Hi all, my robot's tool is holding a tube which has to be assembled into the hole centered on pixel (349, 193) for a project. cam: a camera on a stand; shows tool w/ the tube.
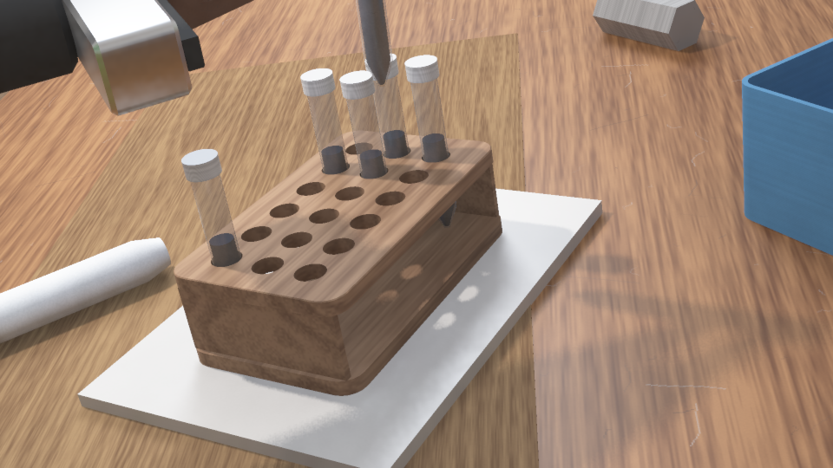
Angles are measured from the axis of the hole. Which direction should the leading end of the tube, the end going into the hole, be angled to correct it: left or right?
right
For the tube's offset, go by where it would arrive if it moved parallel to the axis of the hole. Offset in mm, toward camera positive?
-5 mm
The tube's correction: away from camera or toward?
Toward the camera.
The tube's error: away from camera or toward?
Away from the camera.
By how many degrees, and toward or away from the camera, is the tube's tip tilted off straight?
6 degrees, away from the camera.
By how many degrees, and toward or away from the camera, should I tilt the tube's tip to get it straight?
6 degrees, toward the camera.
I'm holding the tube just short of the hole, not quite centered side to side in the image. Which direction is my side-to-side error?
Rightward.
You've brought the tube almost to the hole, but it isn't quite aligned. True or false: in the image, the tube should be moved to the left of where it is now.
True
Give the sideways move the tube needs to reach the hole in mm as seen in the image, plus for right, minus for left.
-22 mm
